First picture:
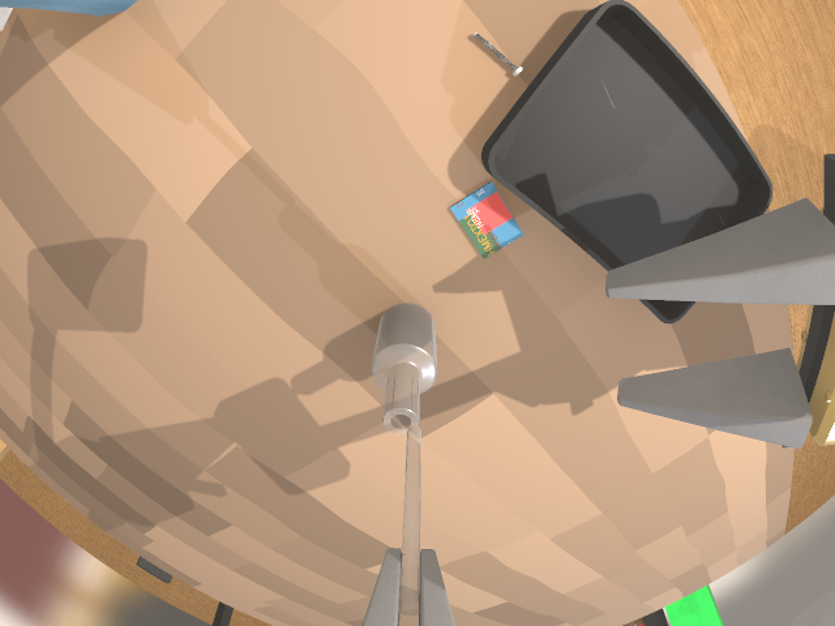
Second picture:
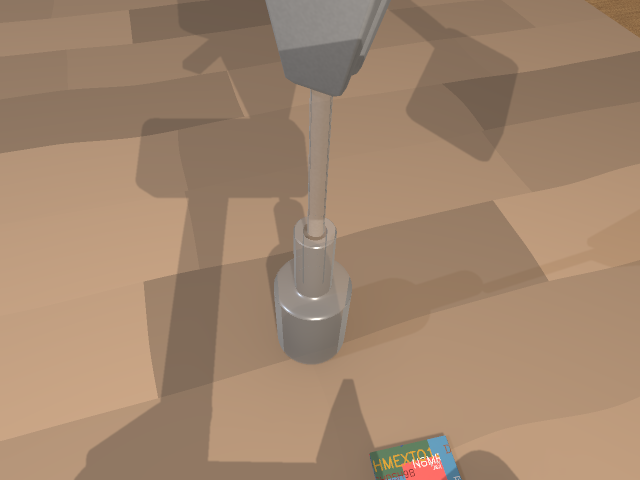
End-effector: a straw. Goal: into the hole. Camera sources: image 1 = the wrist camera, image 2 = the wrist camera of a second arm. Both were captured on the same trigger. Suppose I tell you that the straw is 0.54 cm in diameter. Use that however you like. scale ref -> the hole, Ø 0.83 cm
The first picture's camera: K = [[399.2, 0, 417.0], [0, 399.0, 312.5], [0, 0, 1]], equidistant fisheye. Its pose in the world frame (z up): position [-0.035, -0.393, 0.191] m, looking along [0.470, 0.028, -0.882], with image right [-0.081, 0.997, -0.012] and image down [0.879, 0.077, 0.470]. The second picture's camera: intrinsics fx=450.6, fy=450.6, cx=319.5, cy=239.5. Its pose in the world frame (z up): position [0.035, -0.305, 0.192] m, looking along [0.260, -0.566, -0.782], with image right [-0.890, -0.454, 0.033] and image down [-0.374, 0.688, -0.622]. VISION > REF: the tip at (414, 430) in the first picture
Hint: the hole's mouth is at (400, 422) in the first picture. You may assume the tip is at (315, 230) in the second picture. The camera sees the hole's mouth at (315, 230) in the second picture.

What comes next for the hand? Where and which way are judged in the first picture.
Shift the straw 5.3 mm to the left and 2.6 mm further from the camera. Then slide it straight in.
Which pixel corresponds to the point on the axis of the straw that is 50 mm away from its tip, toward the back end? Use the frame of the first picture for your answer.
(411, 546)
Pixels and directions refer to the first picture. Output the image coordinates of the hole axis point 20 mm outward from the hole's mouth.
(398, 459)
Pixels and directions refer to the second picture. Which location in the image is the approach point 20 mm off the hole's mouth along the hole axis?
(316, 188)
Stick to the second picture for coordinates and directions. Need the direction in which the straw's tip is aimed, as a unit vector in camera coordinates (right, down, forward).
[-0.03, 0.62, 0.78]
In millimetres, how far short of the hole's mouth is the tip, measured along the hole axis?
7.2 mm
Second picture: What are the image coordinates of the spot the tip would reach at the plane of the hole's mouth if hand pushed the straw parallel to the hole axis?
(315, 244)
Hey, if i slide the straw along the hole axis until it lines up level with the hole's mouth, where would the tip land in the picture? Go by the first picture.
(414, 418)
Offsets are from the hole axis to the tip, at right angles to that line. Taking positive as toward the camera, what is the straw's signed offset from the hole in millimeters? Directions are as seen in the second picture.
+5.9 mm
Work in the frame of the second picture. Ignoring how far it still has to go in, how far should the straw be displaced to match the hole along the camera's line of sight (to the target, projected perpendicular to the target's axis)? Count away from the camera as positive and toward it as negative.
+5.9 mm
